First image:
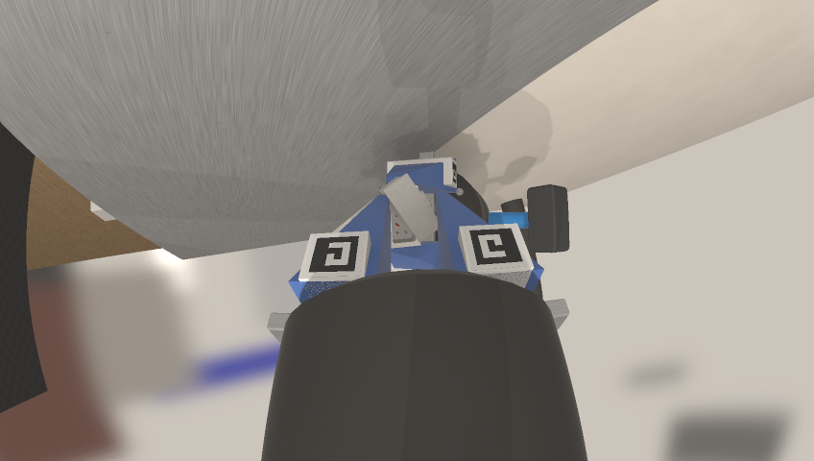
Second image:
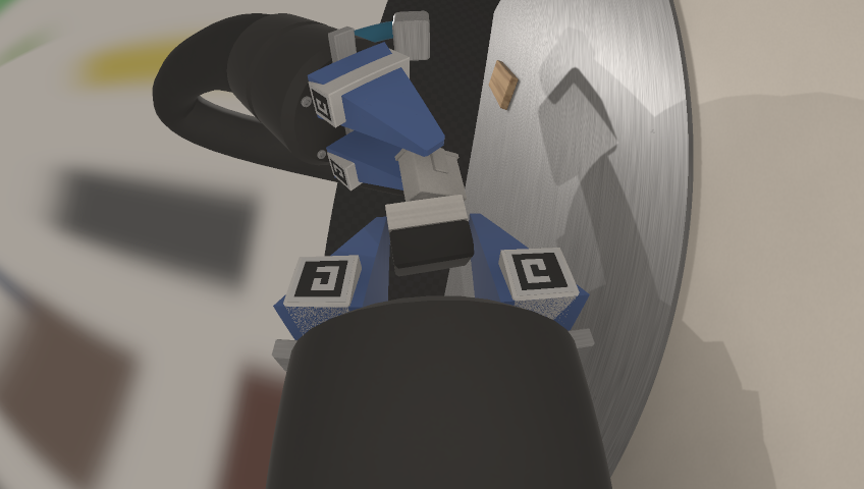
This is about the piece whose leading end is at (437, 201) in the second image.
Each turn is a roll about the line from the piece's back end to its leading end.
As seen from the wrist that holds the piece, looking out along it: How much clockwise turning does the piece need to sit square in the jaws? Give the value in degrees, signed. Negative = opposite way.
32
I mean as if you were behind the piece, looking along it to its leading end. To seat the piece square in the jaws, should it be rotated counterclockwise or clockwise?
Clockwise
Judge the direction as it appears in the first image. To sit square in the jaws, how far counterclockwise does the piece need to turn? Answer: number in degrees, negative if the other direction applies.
-32
